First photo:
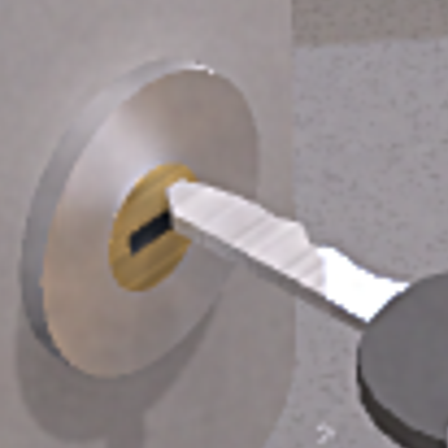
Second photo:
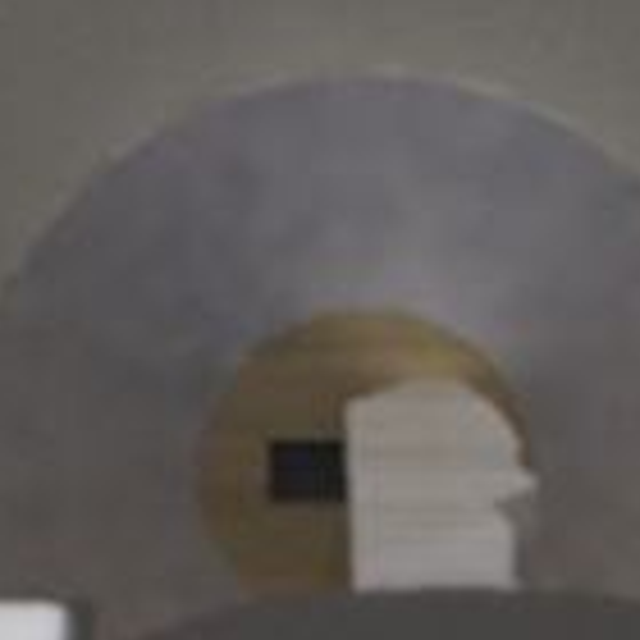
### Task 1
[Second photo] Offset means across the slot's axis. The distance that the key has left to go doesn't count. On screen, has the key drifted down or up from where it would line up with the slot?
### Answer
Up
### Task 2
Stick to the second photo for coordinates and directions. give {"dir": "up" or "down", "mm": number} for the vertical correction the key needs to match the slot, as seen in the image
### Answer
{"dir": "down", "mm": 2.5}
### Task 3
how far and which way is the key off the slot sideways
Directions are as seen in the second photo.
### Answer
2.5 mm right
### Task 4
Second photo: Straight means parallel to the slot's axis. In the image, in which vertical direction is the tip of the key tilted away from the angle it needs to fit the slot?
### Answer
Up
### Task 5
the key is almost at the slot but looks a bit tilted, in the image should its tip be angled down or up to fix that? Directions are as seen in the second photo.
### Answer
its tip should be angled down.
